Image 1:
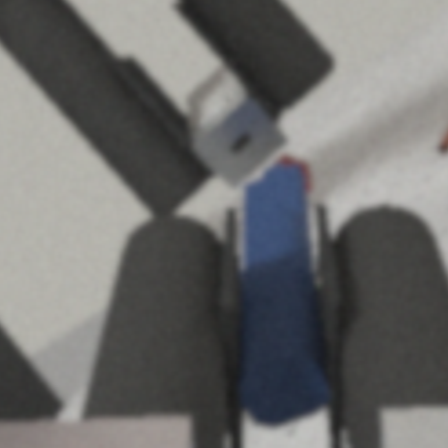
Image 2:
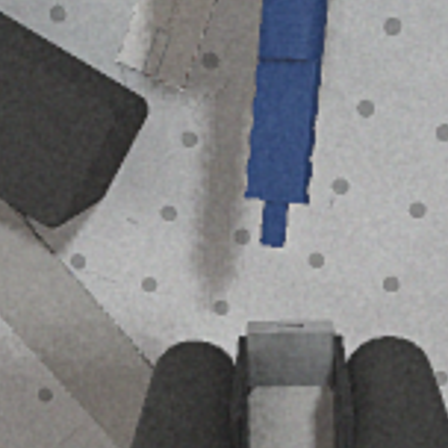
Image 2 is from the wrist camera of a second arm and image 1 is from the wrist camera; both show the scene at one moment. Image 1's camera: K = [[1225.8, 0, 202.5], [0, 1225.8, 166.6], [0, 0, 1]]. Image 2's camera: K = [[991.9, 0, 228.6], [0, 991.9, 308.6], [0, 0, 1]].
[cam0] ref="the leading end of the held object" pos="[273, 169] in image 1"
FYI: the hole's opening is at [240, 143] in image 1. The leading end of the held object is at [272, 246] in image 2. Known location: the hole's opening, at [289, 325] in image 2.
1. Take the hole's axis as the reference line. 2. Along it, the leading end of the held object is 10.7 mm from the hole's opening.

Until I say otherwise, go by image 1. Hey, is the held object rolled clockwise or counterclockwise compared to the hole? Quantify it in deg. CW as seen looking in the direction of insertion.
Unclear from this view: somewhere between 38 degrees clockwise and 1 degree counterclockwise. A closer look or another angle would help.
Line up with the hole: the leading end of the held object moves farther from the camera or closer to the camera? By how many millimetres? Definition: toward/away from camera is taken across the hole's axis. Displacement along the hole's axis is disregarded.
Closer, 2.5 mm
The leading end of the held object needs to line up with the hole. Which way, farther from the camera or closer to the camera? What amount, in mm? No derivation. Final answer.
Closer, 2.5 mm
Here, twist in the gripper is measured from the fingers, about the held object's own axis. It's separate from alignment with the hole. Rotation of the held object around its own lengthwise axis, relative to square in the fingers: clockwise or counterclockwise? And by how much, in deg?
Hard to tell from this view: probably between 12 degrees clockwise and 27 degrees counterclockwise. I'd look again from closer, or from another side.
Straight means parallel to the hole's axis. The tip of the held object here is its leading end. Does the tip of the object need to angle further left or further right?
Further left
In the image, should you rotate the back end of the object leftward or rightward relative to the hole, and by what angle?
Rightward, 6°
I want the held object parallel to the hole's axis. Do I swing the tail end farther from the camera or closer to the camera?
Closer
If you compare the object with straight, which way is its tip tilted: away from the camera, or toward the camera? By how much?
Toward the camera, 3 degrees
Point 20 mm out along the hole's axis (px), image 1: [251, 178]
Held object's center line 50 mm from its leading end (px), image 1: [281, 326]
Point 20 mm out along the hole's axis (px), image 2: [286, 179]
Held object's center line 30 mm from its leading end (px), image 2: [293, 26]
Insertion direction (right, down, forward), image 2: [0.03, 0.99, 0.15]
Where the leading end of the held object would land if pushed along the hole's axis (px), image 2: [273, 322]
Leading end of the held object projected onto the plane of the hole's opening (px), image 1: [266, 151]
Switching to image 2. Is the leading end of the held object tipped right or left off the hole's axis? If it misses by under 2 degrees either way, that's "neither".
Left
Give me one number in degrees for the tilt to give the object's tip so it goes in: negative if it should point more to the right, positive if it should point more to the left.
-7°
